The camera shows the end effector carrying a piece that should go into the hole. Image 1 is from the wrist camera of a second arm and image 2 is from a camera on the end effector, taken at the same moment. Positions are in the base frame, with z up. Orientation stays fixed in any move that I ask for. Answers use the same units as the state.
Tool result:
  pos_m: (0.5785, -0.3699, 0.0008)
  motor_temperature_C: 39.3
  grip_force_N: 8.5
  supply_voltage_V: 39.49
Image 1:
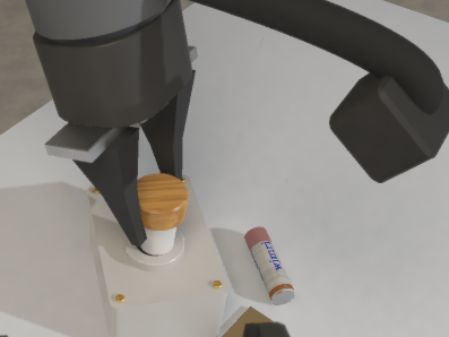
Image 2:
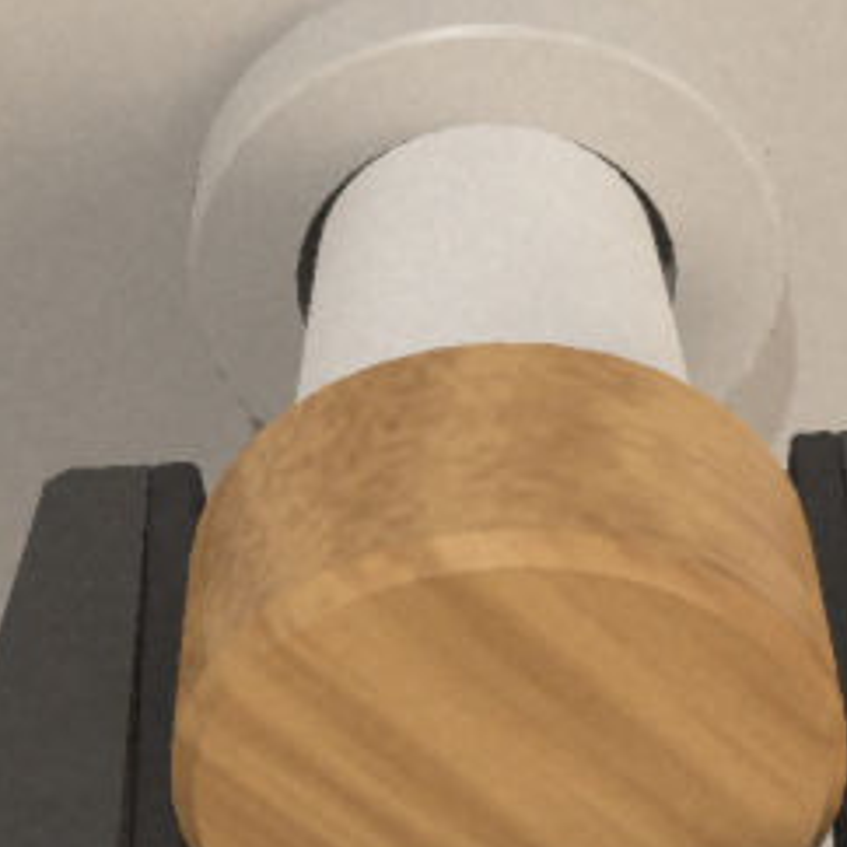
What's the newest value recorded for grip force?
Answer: 8.5 N
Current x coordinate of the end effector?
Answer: 0.5785
